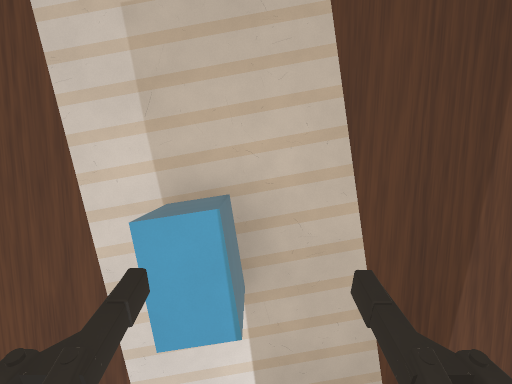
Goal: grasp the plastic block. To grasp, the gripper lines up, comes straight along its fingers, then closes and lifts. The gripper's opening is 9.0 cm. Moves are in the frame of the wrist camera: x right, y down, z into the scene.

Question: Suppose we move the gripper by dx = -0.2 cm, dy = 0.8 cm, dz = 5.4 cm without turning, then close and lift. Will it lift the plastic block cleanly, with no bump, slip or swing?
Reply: No

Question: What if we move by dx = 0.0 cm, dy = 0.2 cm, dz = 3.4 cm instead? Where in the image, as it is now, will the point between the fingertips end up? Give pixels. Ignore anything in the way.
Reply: (252, 264)

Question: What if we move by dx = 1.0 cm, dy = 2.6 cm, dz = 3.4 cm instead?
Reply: (270, 305)
